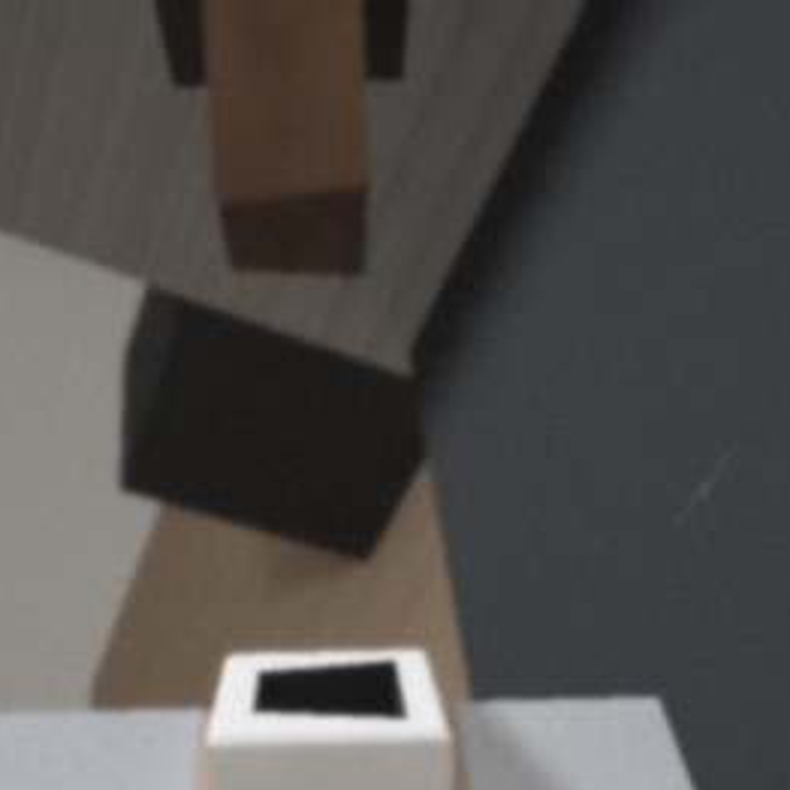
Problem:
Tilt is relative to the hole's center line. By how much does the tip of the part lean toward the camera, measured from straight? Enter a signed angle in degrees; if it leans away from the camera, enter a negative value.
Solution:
20°
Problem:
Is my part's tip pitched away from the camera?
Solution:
No.
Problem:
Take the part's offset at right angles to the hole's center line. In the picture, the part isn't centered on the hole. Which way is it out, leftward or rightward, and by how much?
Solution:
Leftward, 1.1 mm
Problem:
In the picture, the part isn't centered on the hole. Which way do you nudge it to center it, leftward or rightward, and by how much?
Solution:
Rightward, 1.1 mm
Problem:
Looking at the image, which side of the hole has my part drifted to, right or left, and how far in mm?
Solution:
Left, 1.1 mm
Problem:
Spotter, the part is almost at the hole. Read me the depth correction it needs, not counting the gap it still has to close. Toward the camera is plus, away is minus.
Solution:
-1.9 mm
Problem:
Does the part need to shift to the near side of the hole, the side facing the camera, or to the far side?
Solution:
far
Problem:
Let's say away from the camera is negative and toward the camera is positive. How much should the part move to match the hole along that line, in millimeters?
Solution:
-1.9 mm
